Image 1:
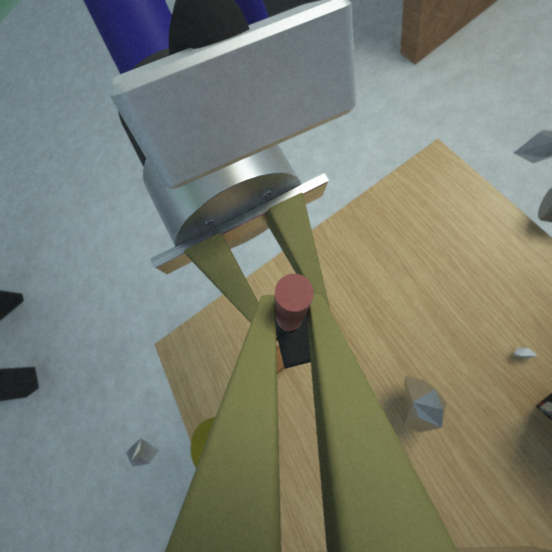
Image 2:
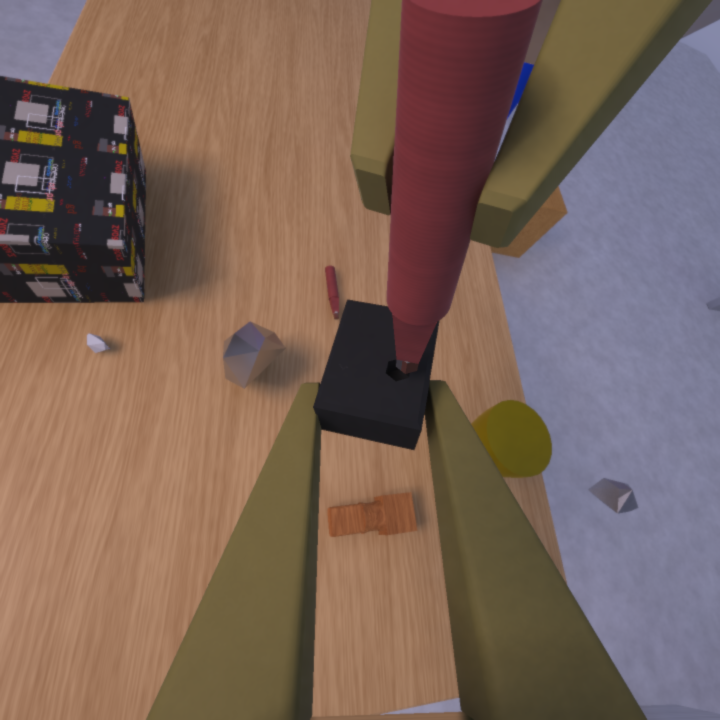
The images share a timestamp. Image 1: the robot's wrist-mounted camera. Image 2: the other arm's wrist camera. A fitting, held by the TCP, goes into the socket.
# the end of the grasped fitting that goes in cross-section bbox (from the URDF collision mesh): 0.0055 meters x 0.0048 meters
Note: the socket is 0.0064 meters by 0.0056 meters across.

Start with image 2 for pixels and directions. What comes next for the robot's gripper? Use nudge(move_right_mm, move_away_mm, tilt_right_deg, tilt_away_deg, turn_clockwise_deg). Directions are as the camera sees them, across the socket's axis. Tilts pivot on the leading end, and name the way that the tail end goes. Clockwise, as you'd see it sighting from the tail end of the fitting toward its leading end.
nudge(-1.8, 0.2, 0, 0, 0)
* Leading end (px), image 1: (287, 326)
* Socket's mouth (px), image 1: (291, 326)
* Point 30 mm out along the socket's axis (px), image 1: (294, 315)
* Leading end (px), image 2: (407, 363)
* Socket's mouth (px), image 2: (398, 369)
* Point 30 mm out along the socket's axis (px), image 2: (409, 285)
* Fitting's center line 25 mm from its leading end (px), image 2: (419, 292)
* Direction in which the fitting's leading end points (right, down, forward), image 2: [0.03, 0.48, 0.87]
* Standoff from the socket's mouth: 3.8 mm
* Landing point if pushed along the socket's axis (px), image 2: (406, 371)
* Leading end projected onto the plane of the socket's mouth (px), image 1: (287, 327)
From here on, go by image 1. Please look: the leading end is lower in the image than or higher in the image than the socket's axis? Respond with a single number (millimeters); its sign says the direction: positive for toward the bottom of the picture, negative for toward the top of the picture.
0.3
